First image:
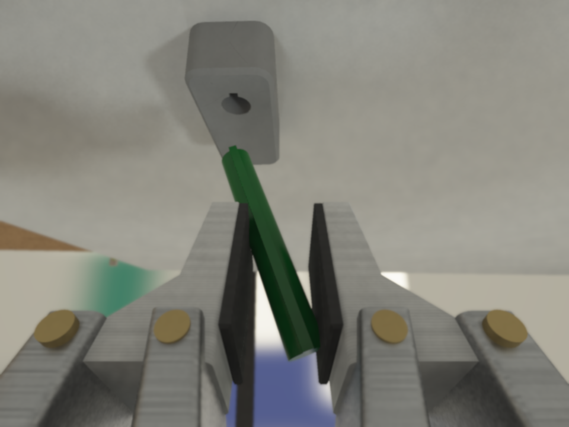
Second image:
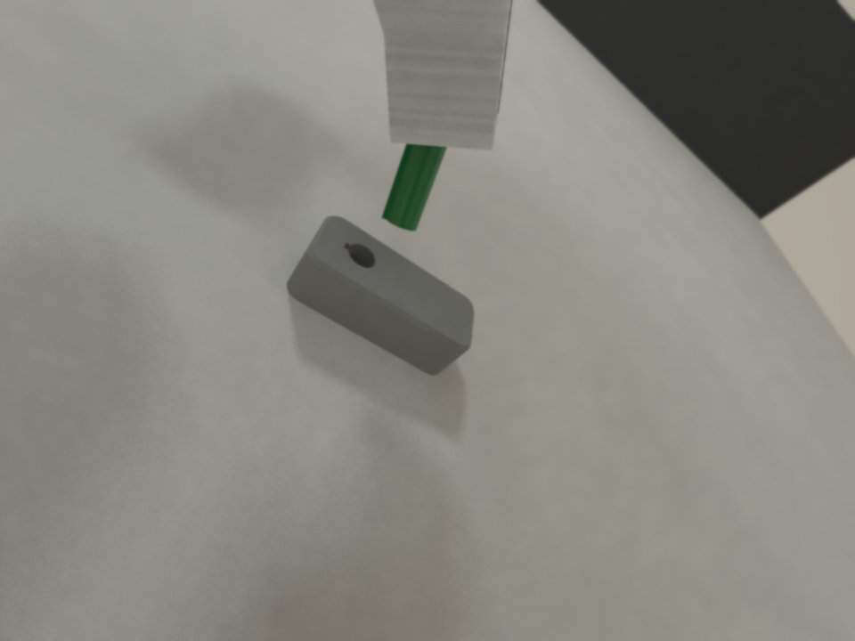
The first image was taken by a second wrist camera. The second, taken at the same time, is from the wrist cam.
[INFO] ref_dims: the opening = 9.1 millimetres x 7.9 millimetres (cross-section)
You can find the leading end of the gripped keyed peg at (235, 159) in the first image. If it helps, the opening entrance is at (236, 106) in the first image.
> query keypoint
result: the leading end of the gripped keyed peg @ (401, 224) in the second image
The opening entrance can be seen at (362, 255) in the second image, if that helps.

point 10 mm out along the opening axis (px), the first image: (234, 138)
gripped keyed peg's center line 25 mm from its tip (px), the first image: (264, 236)
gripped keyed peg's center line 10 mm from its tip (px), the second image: (415, 184)
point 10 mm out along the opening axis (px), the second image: (381, 229)
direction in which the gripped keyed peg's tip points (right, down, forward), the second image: [-0.35, 0.85, 0.40]
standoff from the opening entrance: 0.0145 m
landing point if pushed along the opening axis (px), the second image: (372, 262)
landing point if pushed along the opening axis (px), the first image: (237, 113)

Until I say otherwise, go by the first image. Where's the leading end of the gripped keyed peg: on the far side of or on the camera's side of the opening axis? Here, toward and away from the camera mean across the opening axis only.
far side

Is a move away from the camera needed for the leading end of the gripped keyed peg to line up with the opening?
no

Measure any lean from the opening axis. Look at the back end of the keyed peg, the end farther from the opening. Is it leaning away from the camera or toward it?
Toward it

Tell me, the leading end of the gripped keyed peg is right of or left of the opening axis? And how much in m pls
0.0005 m right

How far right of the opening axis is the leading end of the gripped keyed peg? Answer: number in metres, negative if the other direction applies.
+0.0005

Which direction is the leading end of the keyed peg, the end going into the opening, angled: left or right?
left

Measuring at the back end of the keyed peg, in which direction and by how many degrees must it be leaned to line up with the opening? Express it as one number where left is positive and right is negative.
+17°
